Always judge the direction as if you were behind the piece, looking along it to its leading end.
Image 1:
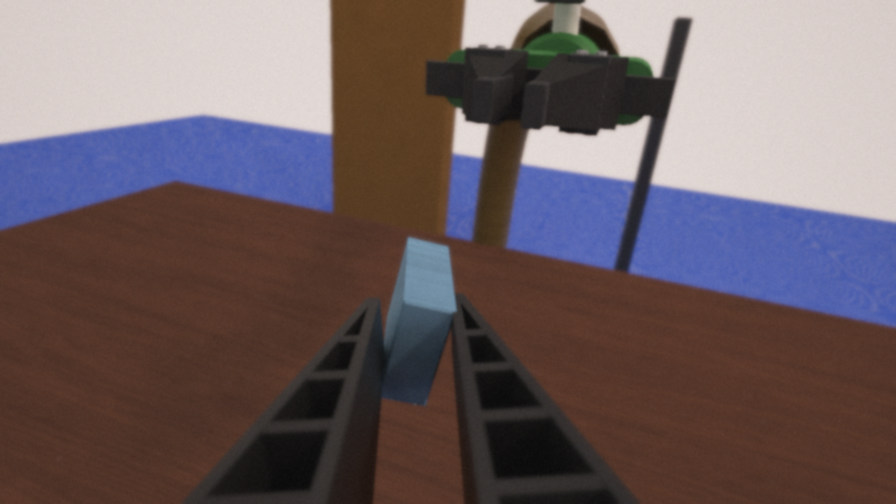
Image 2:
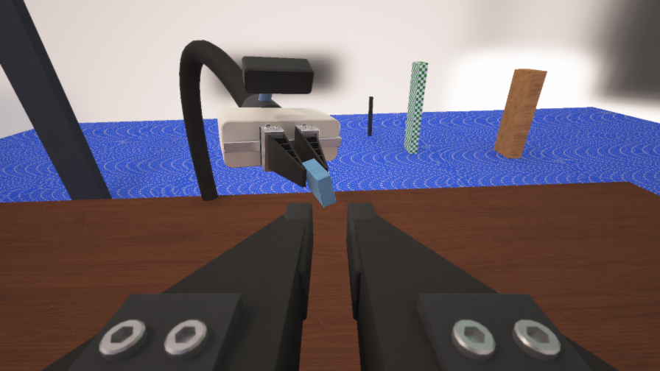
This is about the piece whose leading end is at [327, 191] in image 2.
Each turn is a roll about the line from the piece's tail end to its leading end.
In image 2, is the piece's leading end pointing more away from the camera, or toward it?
Toward

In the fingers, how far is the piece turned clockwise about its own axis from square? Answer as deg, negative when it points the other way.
+17.2
